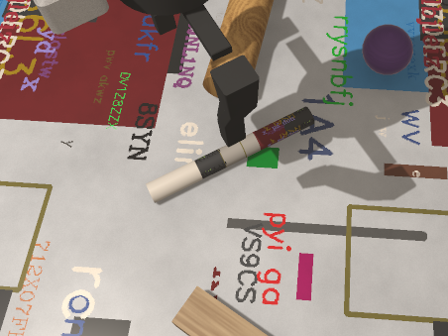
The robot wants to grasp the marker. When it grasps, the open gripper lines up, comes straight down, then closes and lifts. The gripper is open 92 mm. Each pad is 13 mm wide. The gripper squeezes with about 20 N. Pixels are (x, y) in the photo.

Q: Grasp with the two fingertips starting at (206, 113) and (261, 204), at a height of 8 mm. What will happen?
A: It's held firmly, and lifts cleanly.
